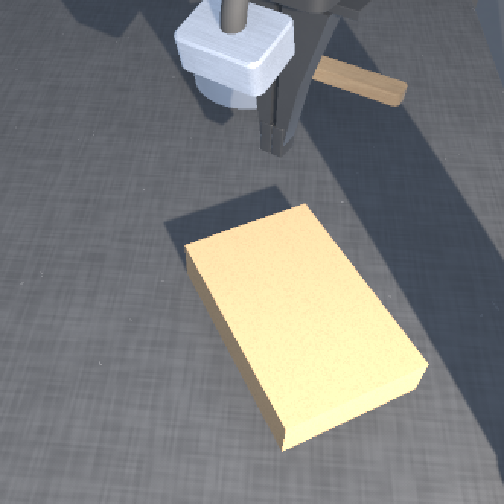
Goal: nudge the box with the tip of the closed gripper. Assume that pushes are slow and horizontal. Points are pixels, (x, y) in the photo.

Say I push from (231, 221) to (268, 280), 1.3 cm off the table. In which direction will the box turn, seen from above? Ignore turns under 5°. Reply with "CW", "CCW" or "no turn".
no turn
